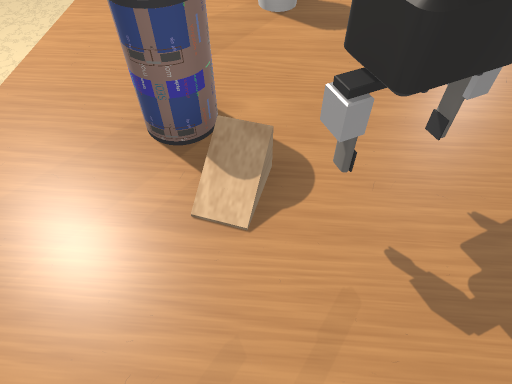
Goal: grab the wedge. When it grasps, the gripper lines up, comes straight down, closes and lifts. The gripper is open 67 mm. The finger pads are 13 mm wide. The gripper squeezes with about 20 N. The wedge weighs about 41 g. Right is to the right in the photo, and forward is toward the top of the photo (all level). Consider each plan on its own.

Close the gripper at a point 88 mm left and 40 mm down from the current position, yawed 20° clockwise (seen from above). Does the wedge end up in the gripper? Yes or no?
No

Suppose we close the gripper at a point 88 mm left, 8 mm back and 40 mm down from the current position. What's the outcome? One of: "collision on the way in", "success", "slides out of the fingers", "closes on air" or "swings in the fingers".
slides out of the fingers

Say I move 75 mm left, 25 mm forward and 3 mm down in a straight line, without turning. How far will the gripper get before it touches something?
All the way

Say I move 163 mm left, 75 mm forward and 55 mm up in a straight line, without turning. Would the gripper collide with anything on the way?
Yes.
